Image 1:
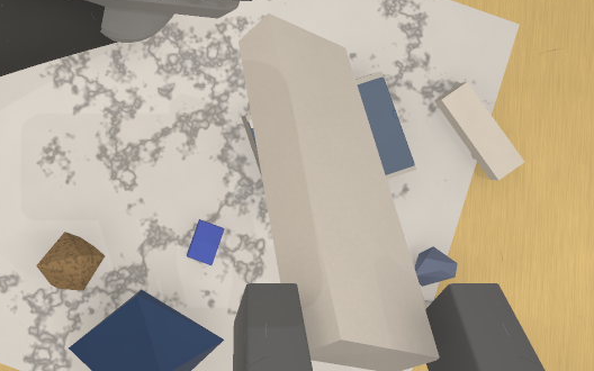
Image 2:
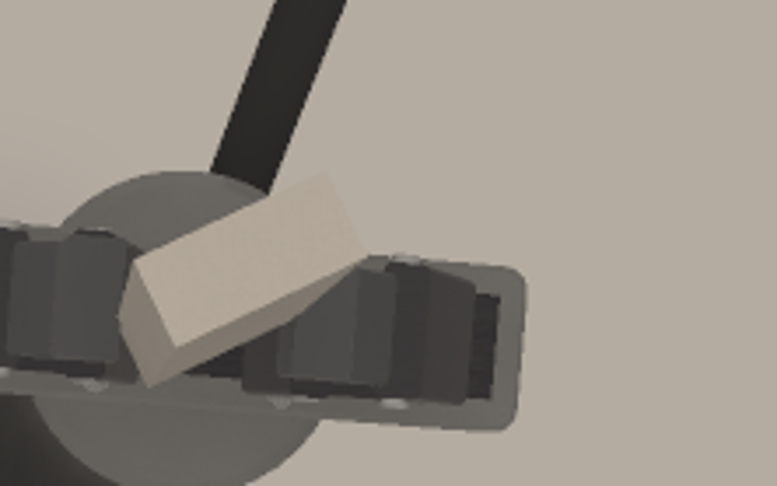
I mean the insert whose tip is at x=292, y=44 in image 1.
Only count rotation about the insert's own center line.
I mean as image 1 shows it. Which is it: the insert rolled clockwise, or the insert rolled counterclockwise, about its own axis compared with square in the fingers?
clockwise
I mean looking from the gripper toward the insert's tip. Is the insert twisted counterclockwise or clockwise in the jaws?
clockwise
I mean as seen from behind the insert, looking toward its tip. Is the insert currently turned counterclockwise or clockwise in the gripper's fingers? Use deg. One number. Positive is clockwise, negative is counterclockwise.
30
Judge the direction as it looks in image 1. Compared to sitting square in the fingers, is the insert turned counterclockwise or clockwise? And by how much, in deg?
30° clockwise
